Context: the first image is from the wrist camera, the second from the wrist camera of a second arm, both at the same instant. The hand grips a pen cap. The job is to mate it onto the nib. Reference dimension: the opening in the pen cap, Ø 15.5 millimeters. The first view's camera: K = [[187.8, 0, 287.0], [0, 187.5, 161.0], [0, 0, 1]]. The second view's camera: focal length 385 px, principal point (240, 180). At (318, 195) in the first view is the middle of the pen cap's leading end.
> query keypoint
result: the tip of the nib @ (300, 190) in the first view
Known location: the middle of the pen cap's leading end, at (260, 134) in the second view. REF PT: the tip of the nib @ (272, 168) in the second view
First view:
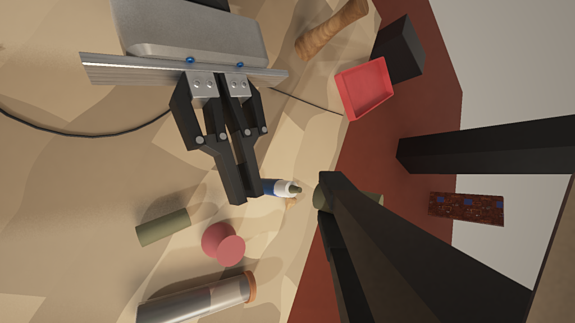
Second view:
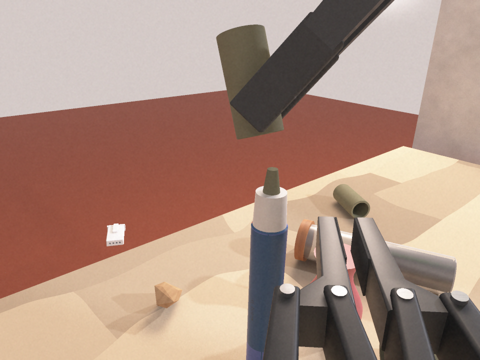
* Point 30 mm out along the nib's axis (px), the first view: (331, 193)
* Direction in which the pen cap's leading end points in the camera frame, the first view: [-0.80, -0.12, 0.58]
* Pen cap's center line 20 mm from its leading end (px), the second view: (250, 84)
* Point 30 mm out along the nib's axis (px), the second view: (277, 92)
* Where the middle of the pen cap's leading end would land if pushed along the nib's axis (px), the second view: (259, 164)
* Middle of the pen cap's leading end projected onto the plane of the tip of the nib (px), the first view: (306, 193)

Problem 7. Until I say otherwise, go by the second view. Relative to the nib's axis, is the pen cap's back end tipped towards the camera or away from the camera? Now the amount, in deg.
15° away

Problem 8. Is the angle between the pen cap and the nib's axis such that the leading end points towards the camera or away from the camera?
Towards

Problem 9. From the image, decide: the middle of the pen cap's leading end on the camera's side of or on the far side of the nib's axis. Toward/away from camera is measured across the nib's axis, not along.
Far side

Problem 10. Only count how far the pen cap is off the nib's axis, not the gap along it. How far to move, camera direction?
5.0 mm toward the camera.

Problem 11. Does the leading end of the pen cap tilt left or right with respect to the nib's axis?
Right

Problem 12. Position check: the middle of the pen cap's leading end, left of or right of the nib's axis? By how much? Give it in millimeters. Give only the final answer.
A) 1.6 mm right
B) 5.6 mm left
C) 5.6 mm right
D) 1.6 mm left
B

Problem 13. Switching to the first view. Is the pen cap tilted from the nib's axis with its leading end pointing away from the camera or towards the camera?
Towards

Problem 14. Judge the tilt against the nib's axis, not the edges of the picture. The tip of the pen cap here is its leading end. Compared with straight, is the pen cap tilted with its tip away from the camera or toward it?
It's tilted with its tip toward the camera.
